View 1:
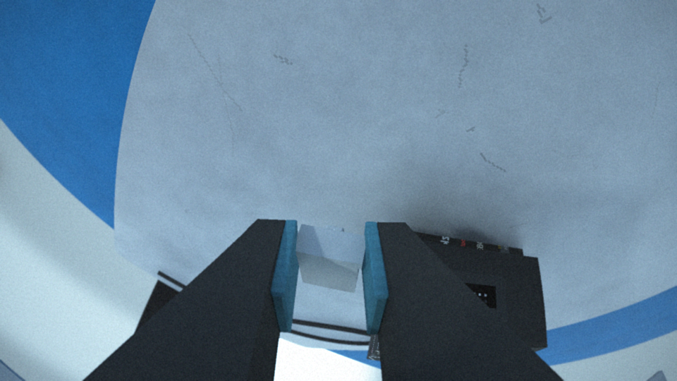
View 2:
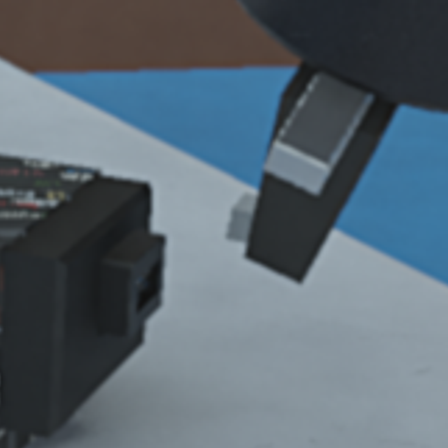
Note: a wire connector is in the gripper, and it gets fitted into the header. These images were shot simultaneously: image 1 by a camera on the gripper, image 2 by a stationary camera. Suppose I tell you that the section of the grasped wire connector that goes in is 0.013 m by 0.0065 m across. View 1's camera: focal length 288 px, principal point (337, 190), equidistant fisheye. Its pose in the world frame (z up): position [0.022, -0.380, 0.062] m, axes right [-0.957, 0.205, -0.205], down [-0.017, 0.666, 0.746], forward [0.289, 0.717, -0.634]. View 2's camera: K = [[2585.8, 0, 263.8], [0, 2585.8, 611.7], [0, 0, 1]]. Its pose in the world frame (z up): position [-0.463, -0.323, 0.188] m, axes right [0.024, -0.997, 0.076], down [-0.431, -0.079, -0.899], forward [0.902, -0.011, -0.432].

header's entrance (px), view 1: (476, 295)
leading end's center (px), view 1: (331, 277)
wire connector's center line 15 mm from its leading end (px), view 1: (330, 245)
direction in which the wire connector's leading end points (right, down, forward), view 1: [-0.01, 0.69, 0.73]
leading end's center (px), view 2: (234, 215)
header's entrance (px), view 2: (148, 286)
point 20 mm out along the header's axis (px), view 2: (249, 302)
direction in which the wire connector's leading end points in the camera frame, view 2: [-0.97, -0.21, 0.15]
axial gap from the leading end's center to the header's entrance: 0.50 cm
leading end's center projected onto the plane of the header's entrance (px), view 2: (210, 211)
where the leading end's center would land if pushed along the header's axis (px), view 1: (331, 284)
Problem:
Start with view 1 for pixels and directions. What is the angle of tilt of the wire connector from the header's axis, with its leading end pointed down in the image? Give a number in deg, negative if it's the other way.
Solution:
3.4
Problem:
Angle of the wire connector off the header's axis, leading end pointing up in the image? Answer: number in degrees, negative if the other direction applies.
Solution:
-3.4
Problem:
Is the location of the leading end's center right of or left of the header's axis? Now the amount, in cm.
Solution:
left, 4.10 cm
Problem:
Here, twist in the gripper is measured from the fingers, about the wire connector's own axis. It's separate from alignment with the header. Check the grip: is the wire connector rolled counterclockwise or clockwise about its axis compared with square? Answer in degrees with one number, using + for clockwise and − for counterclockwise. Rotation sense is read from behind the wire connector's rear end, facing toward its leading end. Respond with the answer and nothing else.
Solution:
12.2
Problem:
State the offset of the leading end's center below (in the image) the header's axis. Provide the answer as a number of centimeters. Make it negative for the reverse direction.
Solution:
-0.51
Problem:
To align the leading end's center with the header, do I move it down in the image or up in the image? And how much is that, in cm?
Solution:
down, 0.51 cm
